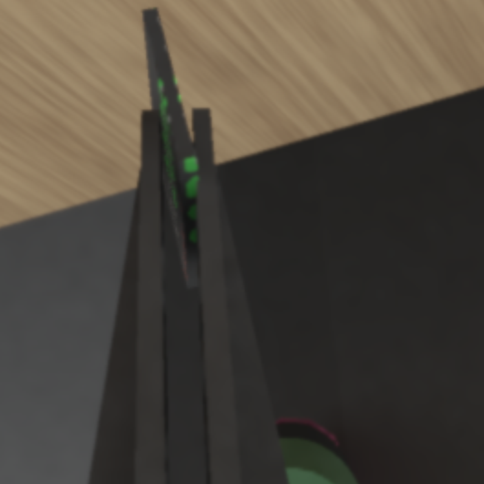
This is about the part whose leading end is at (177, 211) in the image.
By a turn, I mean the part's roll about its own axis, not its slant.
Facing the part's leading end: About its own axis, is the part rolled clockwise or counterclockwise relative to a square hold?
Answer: Clockwise

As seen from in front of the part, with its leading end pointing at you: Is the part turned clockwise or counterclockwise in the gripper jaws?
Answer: Clockwise

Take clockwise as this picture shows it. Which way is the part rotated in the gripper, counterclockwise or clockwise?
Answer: Counterclockwise
